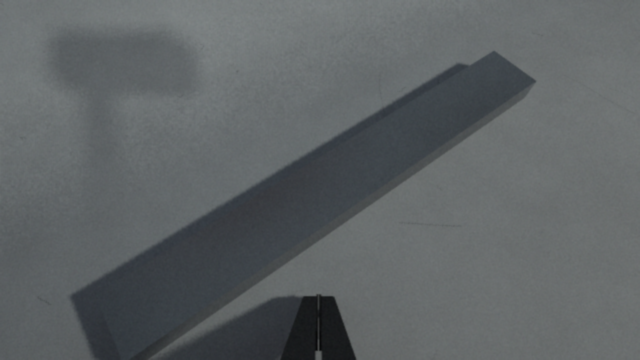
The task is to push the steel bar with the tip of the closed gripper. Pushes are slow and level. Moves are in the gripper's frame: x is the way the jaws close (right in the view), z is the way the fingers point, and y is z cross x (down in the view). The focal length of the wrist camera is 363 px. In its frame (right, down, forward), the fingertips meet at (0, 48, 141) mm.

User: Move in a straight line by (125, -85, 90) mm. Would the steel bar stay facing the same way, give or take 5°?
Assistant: Yes.

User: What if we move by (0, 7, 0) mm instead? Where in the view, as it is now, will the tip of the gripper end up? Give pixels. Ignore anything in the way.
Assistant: (318, 319)
